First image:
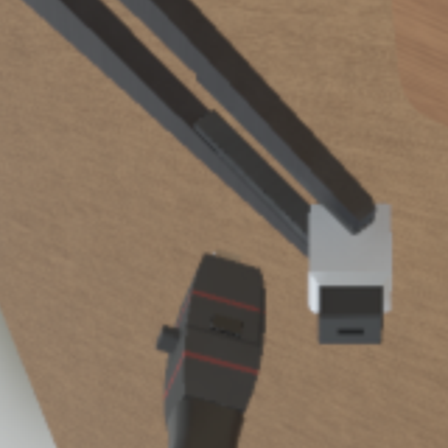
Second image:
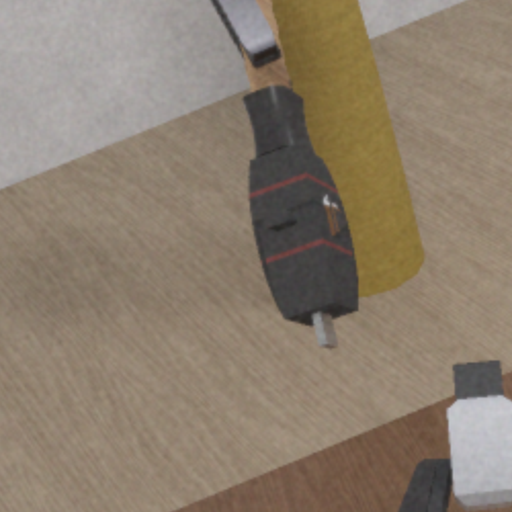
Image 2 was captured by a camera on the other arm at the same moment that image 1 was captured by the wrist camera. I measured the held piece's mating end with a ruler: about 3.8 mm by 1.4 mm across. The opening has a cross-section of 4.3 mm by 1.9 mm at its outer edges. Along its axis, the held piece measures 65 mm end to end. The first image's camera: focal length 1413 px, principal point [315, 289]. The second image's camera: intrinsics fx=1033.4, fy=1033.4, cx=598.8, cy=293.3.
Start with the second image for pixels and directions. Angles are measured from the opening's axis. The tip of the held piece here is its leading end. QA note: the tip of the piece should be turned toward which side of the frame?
Left

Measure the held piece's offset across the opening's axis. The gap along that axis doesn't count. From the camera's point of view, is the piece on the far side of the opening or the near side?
The near side

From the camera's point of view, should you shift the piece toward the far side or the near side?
The far side

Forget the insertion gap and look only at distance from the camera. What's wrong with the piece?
Too close to the camera.

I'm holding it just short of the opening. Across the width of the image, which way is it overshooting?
To the left.
